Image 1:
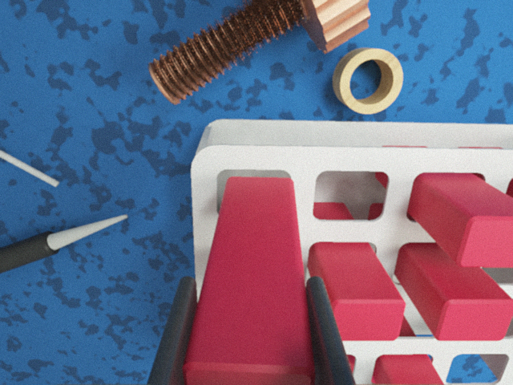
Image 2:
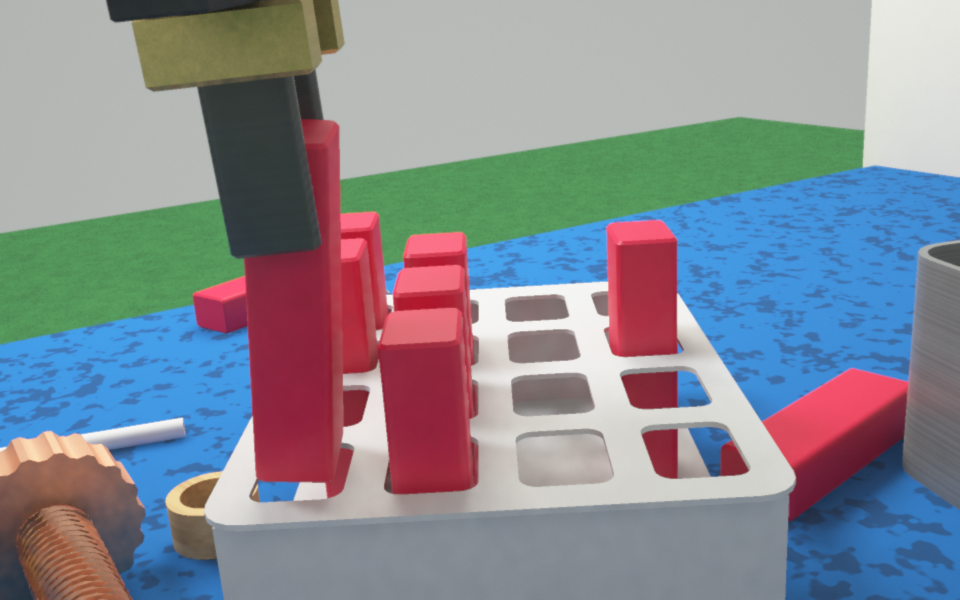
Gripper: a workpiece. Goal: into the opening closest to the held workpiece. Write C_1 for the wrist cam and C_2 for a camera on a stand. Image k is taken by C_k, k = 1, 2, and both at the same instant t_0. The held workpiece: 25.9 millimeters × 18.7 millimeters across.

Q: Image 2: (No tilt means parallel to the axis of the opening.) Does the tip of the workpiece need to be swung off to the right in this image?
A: Yes.

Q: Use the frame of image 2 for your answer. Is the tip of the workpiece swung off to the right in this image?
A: No.

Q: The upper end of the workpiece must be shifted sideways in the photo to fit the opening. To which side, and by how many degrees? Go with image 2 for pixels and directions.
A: Left, 5°

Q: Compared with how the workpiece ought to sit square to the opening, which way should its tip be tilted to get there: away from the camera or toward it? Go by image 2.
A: Toward it

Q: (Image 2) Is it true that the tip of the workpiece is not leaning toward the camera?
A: Yes

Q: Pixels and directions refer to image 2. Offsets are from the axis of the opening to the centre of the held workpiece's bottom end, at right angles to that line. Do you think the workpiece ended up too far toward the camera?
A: No

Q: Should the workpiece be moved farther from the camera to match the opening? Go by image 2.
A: No
